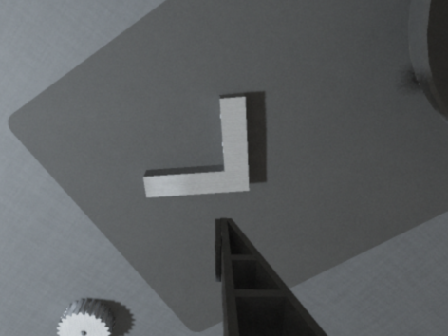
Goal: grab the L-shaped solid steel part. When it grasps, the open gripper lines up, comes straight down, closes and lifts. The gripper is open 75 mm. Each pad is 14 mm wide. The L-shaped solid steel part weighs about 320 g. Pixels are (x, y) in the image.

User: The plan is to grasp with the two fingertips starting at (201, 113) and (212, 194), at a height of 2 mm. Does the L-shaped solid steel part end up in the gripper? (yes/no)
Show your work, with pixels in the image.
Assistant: Way in: clear.
The fingers overlap it by 12 mm from their tips.
Width at the pads: 18 mm
Once gripped, the pads press on it head-on.
Weight: about 320 g
Center of mass: (211, 161), 16 mm horizontally from the middle of where it's gripped
The pads can hold that.
Answer: yes
